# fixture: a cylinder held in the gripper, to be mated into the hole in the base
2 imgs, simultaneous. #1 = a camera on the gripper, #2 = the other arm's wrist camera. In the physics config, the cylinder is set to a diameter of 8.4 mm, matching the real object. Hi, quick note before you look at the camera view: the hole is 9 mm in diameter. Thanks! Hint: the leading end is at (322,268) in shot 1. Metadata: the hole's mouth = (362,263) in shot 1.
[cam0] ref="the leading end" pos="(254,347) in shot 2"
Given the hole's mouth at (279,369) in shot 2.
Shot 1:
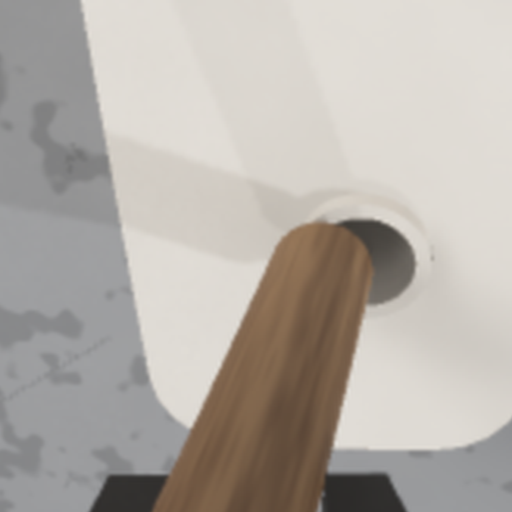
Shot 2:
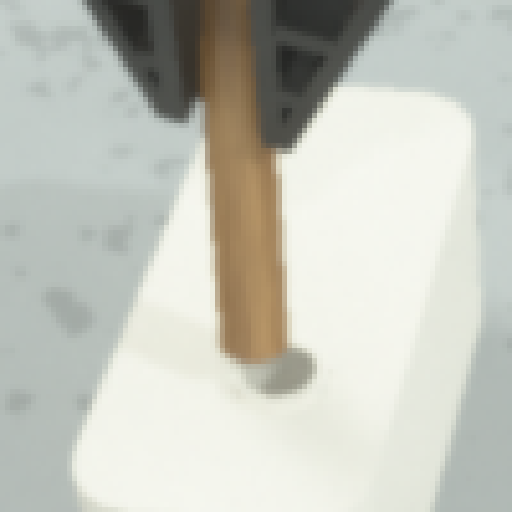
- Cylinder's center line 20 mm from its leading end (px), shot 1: (284,379)
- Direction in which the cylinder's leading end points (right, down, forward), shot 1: [0.21, -0.28, 0.94]
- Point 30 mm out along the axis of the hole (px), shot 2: (256,178)
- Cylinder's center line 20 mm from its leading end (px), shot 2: (245,200)
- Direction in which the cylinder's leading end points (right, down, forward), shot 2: [-0.03, 0.87, 0.49]
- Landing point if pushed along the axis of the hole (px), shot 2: (256,361)
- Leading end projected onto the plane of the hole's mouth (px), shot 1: (324,252)
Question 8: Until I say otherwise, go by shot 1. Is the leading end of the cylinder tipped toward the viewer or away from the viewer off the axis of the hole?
Away
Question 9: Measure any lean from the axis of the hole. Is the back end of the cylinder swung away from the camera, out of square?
No
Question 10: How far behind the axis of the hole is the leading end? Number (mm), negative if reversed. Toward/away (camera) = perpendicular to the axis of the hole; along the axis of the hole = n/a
-0.5
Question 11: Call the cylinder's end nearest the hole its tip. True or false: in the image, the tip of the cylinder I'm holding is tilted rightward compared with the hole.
True
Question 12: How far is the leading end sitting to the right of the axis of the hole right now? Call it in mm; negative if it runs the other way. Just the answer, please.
-3.3
